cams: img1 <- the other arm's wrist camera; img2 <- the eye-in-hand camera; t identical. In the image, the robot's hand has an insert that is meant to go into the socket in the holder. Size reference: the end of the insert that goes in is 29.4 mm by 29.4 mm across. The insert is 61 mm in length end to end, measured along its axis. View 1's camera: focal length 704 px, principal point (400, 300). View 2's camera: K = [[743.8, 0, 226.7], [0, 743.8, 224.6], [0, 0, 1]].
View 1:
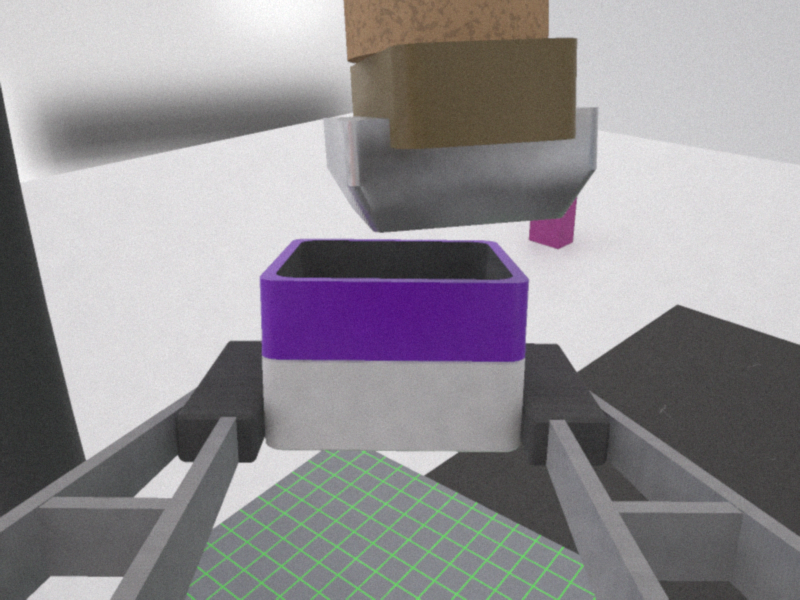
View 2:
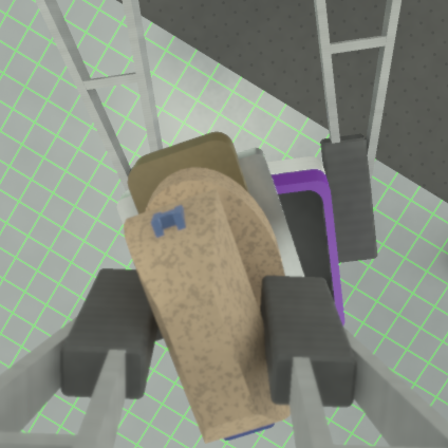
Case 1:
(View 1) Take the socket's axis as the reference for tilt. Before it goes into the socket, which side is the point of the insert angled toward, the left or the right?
It's angled toward the right.
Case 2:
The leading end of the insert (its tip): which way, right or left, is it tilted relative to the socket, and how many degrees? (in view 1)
Right, 3°
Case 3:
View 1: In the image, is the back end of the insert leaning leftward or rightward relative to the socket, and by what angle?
Leftward, 3°
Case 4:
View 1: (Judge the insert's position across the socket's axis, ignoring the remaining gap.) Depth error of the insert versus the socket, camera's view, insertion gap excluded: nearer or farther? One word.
nearer
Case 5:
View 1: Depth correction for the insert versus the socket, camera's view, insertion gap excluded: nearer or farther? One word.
farther
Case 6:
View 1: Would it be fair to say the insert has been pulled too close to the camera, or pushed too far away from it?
pulled
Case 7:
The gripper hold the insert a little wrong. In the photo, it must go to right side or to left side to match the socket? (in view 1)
Left side
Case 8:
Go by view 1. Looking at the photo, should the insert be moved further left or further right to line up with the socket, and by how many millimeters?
Further left, 7.5 mm
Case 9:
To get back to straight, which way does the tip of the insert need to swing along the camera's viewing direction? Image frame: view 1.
Toward the camera
